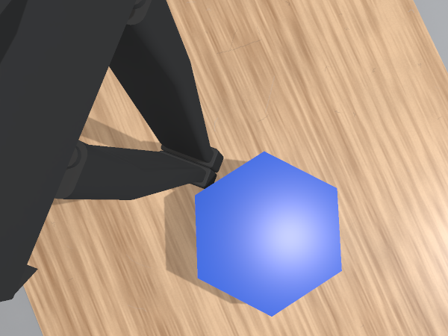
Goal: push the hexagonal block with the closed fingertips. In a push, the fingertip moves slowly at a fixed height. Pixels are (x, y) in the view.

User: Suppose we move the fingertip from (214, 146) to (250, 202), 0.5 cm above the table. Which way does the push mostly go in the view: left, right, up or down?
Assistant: down

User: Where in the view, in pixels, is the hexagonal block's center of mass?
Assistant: (270, 233)

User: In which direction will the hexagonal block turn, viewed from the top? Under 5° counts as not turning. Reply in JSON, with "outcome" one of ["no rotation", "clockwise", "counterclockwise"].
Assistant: {"outcome": "no rotation"}
